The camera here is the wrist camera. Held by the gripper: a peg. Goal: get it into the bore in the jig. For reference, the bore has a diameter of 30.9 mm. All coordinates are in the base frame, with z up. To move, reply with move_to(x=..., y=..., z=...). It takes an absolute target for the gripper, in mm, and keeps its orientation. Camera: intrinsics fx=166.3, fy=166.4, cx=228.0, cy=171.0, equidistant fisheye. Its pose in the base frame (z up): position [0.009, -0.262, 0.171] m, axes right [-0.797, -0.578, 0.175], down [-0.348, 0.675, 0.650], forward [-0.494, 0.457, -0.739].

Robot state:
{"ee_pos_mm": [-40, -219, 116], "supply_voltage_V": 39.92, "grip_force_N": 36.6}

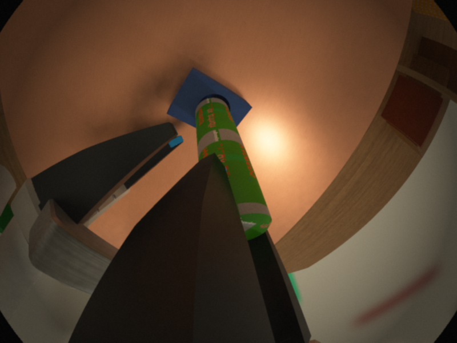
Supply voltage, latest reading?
39.92 V
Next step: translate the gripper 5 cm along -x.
move_to(x=-90, y=-219, z=116)
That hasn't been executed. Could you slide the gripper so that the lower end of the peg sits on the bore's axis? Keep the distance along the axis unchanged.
move_to(x=-41, y=-221, z=116)
